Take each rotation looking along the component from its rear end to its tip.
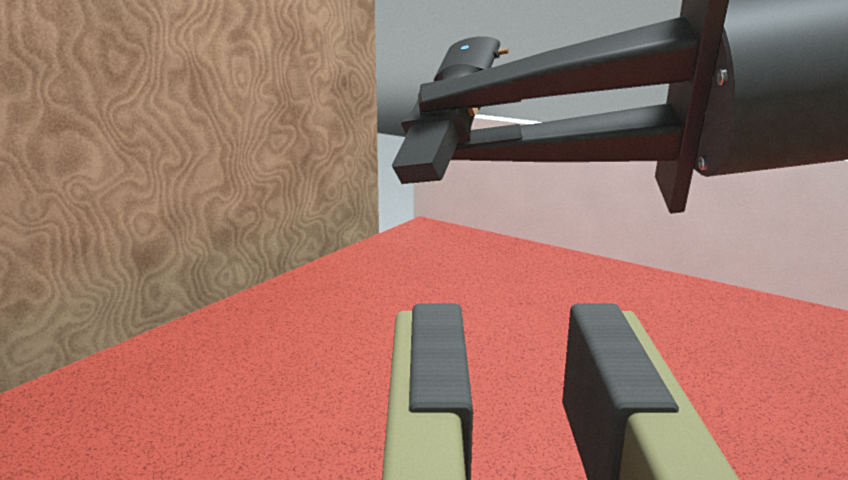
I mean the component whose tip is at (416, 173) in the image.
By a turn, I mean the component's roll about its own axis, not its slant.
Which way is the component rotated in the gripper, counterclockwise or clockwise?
Clockwise
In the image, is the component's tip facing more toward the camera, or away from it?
Toward
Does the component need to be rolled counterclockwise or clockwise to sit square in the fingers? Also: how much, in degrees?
15 degrees counterclockwise
